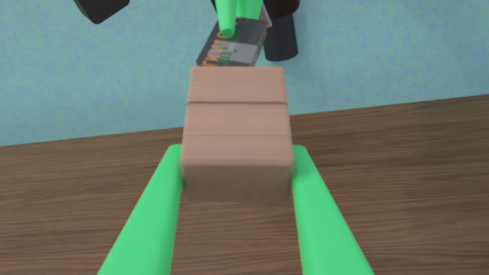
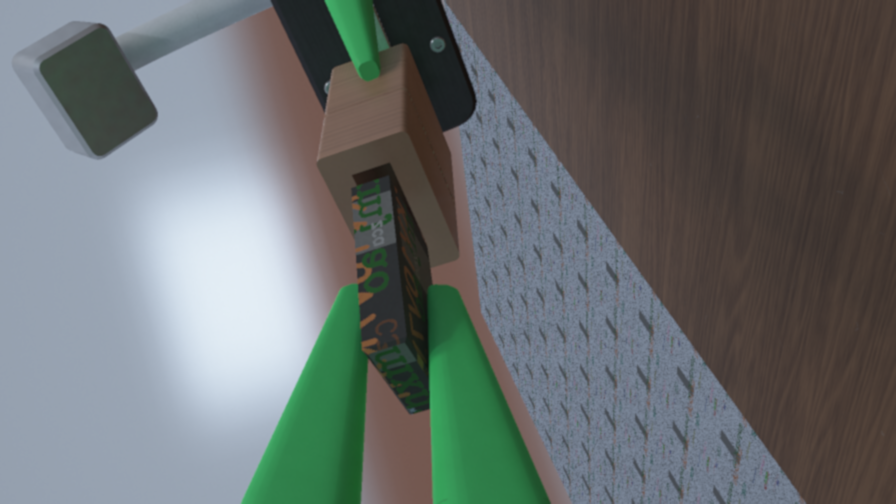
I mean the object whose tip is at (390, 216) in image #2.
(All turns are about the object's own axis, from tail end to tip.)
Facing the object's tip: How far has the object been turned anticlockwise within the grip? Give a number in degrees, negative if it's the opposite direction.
-21

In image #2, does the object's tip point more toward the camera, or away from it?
Away

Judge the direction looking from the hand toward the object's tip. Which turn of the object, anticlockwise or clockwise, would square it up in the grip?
Clockwise

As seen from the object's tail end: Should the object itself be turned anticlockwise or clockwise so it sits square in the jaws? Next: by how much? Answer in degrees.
21 degrees clockwise
